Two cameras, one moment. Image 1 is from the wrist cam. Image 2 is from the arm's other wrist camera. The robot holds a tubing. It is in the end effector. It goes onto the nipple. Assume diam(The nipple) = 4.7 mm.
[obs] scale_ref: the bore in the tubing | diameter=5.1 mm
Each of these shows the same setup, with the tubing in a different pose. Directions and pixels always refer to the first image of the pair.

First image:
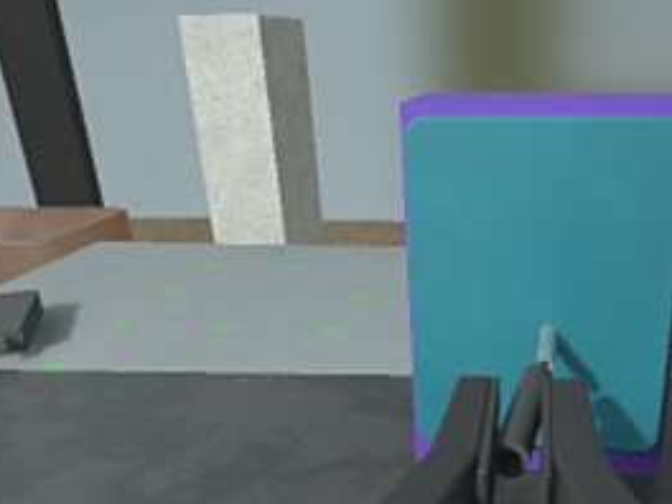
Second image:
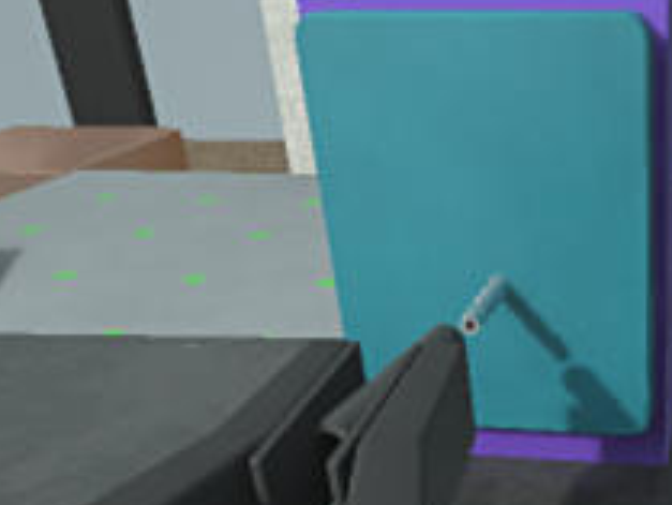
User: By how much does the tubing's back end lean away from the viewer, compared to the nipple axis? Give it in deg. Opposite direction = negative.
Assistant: -3.1
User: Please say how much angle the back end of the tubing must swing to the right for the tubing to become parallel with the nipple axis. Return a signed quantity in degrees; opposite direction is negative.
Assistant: 4.5
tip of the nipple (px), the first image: (545, 364)

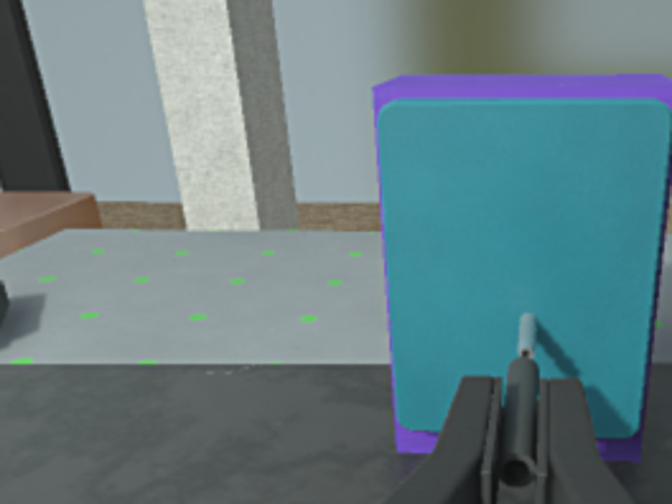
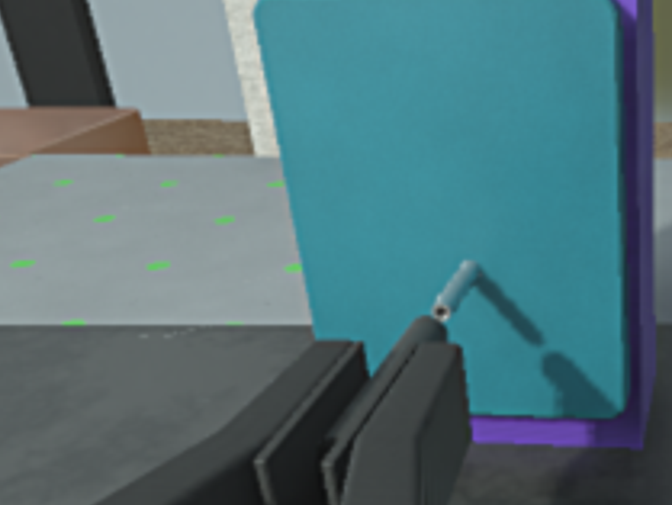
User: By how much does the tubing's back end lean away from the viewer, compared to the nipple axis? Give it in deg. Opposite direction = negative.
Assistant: 0.0
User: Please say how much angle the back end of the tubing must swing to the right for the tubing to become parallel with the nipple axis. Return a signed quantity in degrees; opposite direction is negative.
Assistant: 0.0
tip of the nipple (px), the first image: (526, 354)

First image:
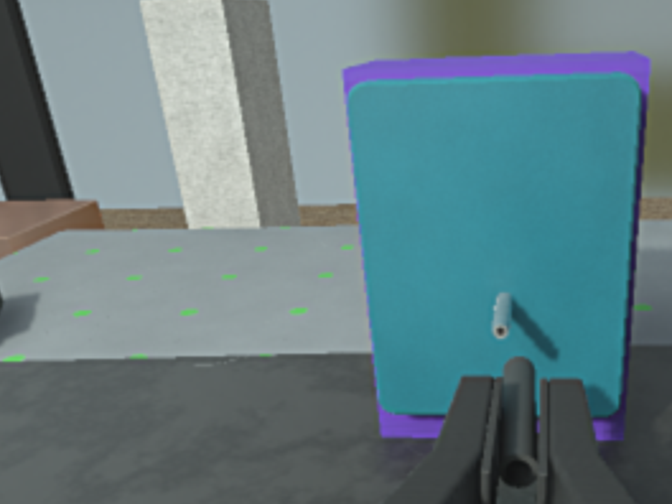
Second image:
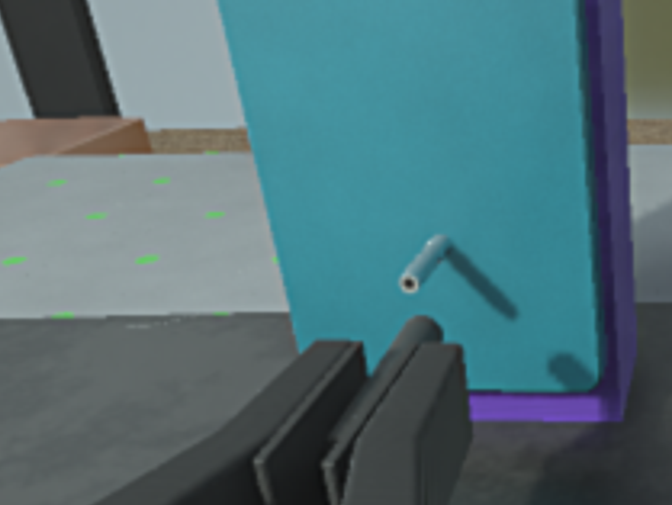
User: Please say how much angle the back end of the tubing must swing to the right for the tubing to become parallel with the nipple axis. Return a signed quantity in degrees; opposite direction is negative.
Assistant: -1.9
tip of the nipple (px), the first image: (500, 331)
